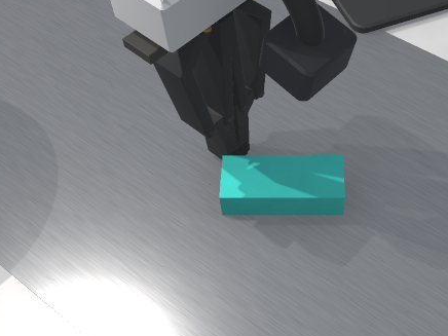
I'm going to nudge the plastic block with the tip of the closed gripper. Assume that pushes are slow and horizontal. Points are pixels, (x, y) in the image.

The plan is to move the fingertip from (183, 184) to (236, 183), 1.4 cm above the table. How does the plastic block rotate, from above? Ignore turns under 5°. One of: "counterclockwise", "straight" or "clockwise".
straight
